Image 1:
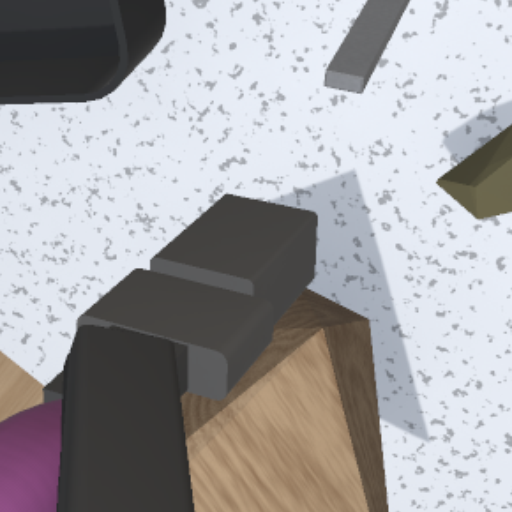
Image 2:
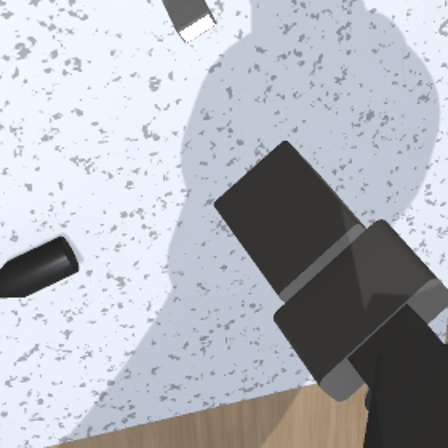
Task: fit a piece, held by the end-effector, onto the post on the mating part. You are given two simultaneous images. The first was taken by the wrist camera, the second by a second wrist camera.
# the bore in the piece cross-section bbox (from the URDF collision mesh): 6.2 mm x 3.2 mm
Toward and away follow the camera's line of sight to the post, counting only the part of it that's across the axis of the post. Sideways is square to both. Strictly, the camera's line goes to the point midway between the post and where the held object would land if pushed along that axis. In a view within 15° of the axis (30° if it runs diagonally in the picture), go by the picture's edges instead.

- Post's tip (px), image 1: (343, 82)
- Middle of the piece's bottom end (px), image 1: (269, 235)
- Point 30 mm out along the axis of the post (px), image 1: (290, 177)
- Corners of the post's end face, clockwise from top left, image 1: (325, 70), (363, 78), (361, 95), (323, 87)
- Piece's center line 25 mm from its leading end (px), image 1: (173, 333)
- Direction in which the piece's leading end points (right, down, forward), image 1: [0.48, -0.29, 0.83]
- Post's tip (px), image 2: (197, 28)
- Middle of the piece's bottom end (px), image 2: (267, 189)
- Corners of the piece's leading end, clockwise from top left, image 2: (210, 203), (284, 137), (320, 175), (250, 239)
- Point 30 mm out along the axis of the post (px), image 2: (246, 126)
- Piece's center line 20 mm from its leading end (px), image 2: (342, 284)
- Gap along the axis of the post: 44.0 mm
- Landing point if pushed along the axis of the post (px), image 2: (190, 32)
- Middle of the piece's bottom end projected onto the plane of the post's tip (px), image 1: (351, 84)
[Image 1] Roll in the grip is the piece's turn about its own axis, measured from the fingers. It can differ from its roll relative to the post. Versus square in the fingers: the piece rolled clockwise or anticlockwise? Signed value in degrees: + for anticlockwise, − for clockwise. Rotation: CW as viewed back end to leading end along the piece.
21
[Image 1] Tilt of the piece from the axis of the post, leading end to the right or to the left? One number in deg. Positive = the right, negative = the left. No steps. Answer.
9
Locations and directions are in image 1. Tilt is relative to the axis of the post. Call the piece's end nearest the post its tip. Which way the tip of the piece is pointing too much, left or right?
It points too much to the right.
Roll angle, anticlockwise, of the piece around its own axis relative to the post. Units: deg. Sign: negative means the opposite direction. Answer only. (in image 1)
6
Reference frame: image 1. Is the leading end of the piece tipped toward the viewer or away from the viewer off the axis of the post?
Away
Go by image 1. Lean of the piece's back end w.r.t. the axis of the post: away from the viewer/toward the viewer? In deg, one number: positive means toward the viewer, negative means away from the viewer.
3
